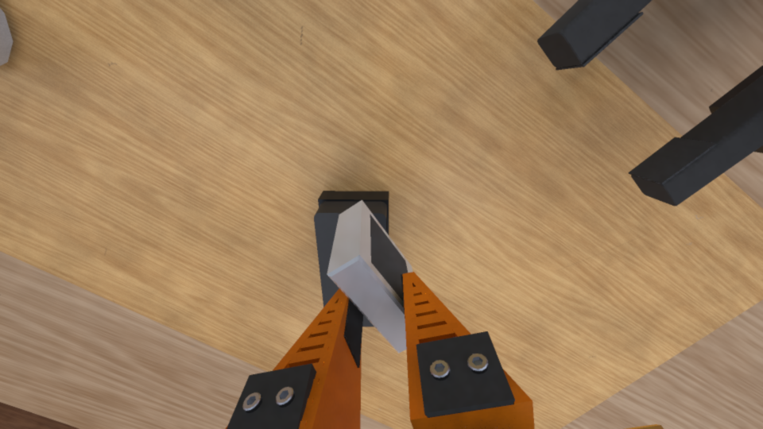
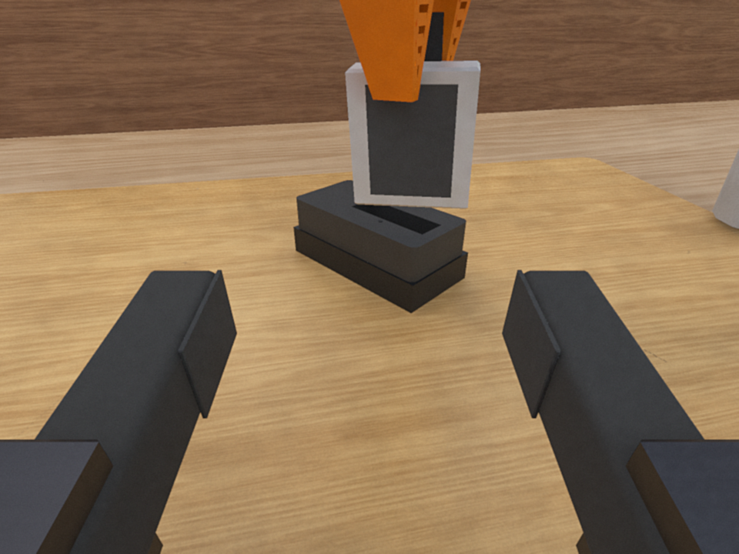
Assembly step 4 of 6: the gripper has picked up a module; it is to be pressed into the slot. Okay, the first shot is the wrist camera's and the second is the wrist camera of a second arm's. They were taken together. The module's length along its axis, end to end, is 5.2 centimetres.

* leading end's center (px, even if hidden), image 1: x=376, y=240
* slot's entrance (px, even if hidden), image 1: x=352, y=258
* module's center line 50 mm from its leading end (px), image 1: x=380, y=307
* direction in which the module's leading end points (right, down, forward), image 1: [-0.04, -0.41, 0.91]
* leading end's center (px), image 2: x=411, y=200
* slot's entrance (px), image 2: x=394, y=215
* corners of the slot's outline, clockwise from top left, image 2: x=351, y=206, x=370, y=199, x=441, y=225, x=422, y=234
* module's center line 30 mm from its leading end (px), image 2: x=412, y=127
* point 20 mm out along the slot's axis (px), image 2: x=395, y=176
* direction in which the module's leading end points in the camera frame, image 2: [0.05, 0.82, 0.58]
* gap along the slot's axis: 18.9 mm
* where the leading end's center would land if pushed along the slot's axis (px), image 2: x=409, y=240
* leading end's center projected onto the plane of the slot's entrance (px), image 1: x=378, y=223
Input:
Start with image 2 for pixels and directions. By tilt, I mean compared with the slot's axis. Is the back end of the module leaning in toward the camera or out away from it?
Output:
toward
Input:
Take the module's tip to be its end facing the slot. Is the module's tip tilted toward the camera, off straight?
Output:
No.
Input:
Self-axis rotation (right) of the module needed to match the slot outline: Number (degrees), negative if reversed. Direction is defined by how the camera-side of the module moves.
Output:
-33
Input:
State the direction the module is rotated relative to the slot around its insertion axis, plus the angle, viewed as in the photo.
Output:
counterclockwise, 33°
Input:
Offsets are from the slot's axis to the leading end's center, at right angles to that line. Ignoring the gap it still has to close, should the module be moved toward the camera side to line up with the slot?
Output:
No
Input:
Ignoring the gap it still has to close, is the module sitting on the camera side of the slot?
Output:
Yes
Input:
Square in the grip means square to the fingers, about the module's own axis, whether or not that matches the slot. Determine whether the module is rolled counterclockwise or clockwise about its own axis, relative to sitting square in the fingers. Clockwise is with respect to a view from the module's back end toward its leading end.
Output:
counterclockwise
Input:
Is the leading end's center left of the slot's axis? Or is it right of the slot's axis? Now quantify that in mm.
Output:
right, 7.6 mm
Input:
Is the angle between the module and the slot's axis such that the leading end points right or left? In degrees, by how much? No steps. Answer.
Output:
right, 2 degrees
